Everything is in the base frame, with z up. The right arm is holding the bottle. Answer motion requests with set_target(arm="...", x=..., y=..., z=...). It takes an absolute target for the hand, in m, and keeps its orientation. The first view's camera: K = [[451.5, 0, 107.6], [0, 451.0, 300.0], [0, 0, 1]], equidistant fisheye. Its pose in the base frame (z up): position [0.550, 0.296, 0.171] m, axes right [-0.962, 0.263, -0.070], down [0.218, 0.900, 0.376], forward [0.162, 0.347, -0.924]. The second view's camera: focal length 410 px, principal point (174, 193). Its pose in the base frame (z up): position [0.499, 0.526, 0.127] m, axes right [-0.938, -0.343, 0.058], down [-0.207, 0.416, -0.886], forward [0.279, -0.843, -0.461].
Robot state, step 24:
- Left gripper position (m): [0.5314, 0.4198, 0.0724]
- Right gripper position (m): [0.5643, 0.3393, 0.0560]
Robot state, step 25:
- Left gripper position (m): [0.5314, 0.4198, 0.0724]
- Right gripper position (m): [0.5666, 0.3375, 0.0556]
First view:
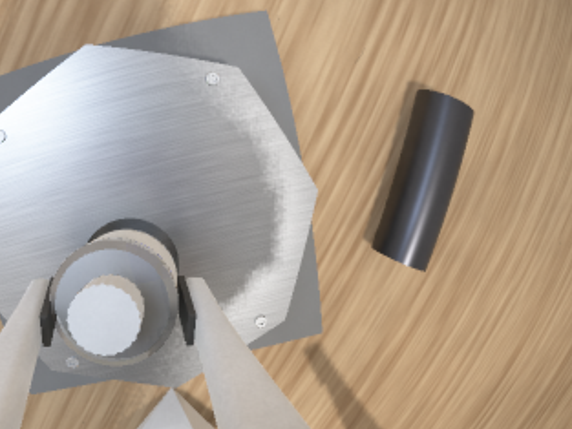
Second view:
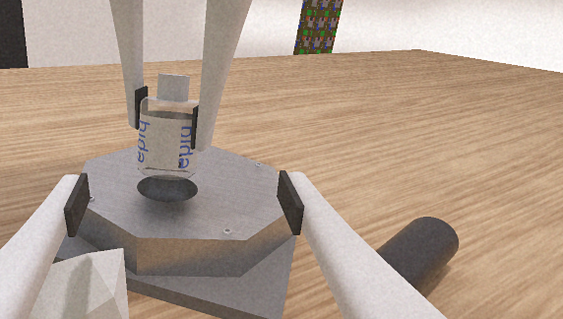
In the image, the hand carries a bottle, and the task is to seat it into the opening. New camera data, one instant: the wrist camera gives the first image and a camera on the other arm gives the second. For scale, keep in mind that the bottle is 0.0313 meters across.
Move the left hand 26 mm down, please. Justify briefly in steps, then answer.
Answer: Now at [0.5314, 0.4198, 0.0724]
Move by [0.0000, 0.0000, -0.0260]
x: 0.5314 + 0.0000 = 0.5314
y: 0.4198 + 0.0000 = 0.4198
z: 0.0724 - 0.0260 = 0.0464
Answer: set_target(arm="left", x=0.5314, y=0.4198, z=0.0464)
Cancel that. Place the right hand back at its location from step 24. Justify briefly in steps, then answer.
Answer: Now at [0.5666, 0.3375, 0.0556]
Move by [-0.0023, 0.0018, 0.0004]
x: 0.5666 - 0.0023 = 0.5643
y: 0.3375 + 0.0018 = 0.3393
z: 0.0556 + 0.0004 = 0.0560
Answer: set_target(arm="right", x=0.5643, y=0.3393, z=0.0560)
